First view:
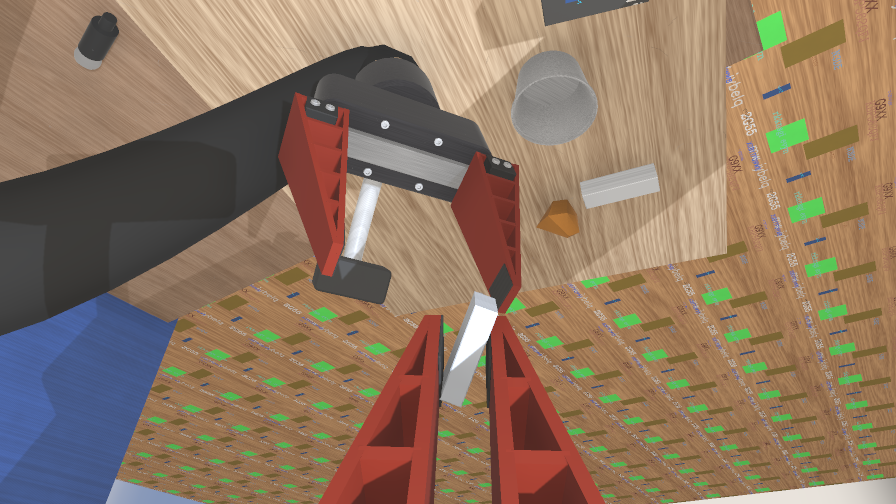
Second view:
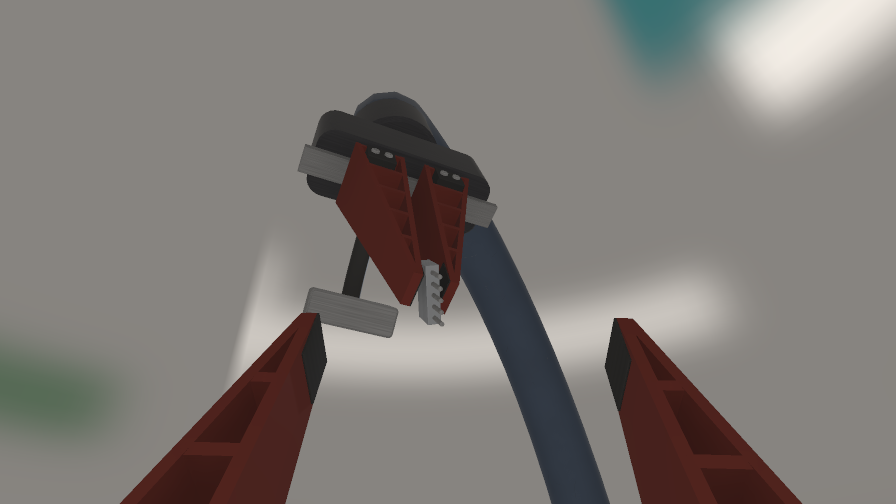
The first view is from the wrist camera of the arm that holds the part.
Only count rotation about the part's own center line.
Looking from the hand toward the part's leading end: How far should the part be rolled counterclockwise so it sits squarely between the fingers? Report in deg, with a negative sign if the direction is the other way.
20
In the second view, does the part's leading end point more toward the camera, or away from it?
Toward
